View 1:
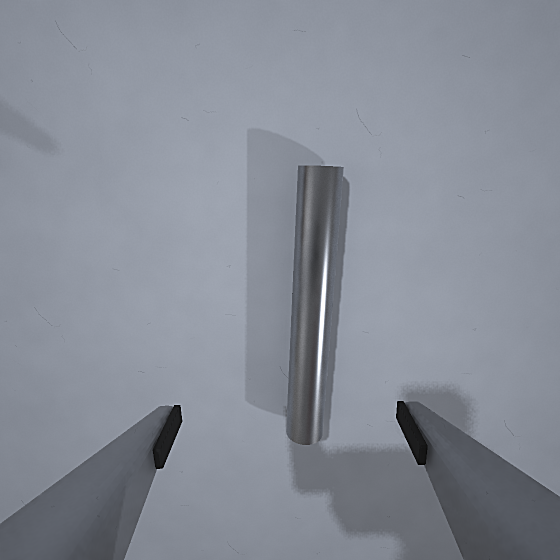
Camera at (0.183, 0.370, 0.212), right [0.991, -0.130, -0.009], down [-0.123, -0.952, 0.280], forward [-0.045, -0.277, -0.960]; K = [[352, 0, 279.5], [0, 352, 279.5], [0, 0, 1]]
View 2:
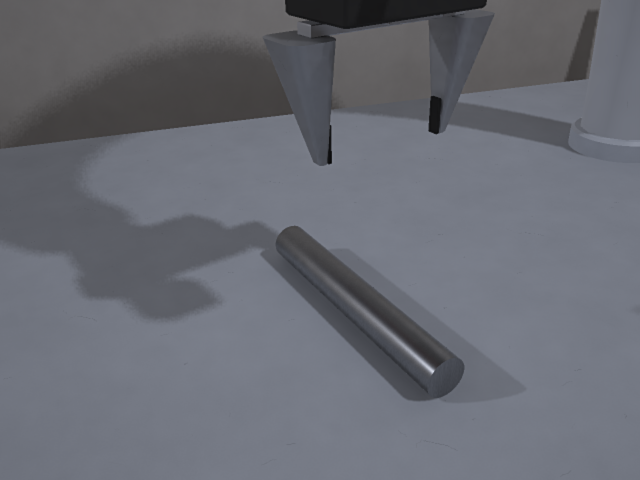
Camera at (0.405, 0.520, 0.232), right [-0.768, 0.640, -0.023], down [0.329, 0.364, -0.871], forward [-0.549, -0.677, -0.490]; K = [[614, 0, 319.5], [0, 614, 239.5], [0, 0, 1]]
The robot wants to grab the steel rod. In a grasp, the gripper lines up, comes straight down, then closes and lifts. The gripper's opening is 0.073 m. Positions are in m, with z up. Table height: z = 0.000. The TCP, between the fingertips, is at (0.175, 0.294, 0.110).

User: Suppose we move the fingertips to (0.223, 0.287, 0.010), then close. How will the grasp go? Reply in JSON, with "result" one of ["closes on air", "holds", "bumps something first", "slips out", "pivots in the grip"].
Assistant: {"result": "bumps something first"}

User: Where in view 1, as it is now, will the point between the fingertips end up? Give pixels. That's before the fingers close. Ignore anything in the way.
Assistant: (365, 307)

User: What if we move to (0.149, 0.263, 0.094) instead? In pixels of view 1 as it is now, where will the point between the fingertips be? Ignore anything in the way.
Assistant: (234, 455)

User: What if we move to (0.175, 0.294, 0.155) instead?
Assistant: (291, 546)

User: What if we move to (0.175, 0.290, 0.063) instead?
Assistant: (288, 354)
